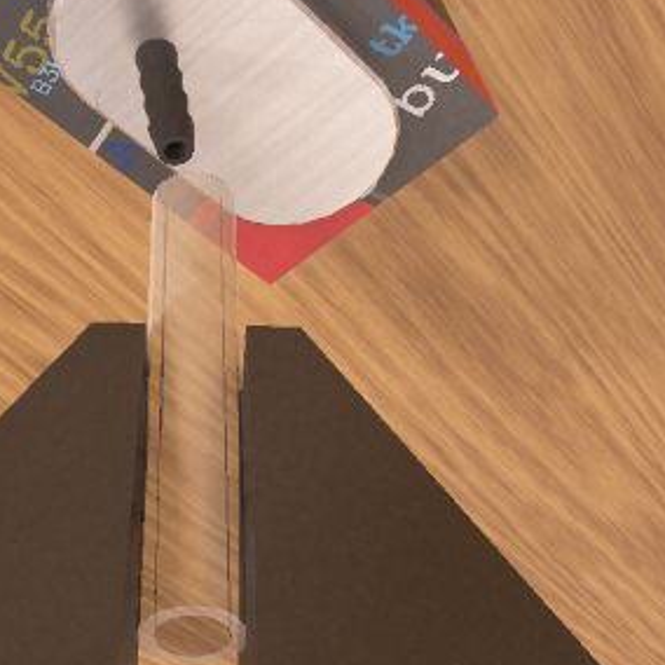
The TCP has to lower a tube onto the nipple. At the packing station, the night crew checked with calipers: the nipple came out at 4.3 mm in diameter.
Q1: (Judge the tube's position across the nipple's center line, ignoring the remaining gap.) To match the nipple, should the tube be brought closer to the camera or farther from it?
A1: Farther

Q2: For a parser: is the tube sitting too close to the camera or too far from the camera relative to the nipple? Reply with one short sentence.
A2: It is too close to the camera.

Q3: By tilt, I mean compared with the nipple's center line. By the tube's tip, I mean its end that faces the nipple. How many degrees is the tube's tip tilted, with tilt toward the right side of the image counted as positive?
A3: 8°

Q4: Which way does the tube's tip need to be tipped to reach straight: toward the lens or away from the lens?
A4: Toward the lens, by 2°.

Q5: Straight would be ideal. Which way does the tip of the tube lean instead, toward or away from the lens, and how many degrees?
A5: Away from the lens, 2°
